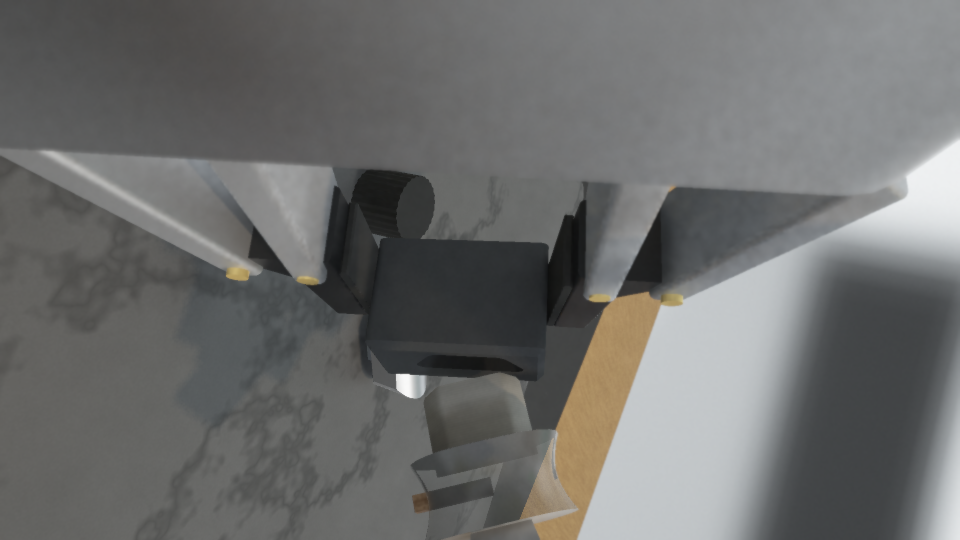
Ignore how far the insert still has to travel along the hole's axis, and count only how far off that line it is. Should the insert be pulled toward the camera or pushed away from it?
pushed
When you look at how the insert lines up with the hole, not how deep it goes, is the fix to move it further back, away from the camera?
Yes
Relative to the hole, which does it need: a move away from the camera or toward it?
away
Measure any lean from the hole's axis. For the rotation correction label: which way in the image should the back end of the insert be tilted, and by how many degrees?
Left, 17°
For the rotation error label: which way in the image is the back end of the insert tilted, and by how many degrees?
Right, 17°
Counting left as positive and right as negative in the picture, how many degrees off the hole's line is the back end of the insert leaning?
-17°
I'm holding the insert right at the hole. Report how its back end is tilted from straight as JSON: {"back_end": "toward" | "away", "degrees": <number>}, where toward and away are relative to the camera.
{"back_end": "toward", "degrees": 2}
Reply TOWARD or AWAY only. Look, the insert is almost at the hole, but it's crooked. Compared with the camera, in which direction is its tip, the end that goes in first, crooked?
AWAY
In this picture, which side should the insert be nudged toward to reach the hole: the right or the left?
It should be nudged toward the left.
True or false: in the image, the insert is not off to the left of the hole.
True
